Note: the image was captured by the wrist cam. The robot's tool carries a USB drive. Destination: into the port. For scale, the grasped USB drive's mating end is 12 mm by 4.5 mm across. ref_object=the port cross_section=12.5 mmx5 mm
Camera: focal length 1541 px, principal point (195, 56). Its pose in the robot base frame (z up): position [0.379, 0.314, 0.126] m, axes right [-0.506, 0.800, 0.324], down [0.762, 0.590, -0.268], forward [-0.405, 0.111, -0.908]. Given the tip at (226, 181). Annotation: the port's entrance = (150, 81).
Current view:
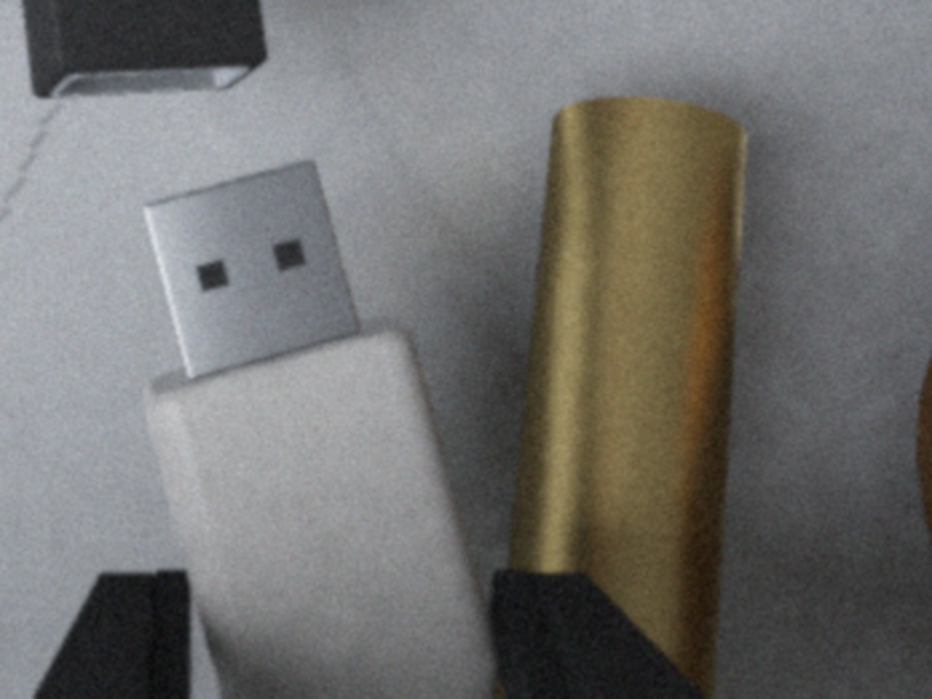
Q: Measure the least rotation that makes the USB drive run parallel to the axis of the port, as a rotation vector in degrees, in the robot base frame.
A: [5, -6, -11]
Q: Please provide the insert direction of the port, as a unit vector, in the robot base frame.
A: [-0.76, -0.65, 0.00]
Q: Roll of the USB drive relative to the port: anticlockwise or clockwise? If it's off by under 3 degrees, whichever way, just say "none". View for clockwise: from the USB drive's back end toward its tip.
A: Anticlockwise
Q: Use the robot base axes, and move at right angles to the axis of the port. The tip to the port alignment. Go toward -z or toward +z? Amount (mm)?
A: -z, 3.6 mm
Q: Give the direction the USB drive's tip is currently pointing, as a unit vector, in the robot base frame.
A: [-0.62, -0.77, 0.13]
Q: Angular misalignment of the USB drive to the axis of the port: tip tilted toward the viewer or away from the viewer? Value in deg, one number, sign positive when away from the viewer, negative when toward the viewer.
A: -11
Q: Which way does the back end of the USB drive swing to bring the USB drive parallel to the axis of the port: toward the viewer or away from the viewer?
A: Toward
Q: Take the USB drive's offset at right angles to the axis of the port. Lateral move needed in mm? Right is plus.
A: -4.3 mm
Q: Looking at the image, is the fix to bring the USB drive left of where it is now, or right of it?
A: The fix is to bring it left.
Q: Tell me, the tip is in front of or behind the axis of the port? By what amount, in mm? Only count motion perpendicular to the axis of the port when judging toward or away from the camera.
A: In front, 2.3 mm
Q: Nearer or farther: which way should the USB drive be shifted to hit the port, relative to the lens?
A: Farther
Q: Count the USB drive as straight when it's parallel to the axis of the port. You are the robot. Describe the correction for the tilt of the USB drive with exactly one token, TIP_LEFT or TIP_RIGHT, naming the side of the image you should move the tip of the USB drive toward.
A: TIP_RIGHT
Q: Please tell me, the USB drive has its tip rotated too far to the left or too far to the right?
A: Too far to the left.
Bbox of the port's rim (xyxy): [56, 68, 244, 94]
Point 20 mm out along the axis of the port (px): (187, 367)
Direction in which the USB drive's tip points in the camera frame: [-0.26, -0.96, 0.05]
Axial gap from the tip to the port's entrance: 8.1 mm
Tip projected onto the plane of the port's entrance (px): (210, 65)
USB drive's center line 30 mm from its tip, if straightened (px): (290, 646)
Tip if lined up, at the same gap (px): (164, 194)
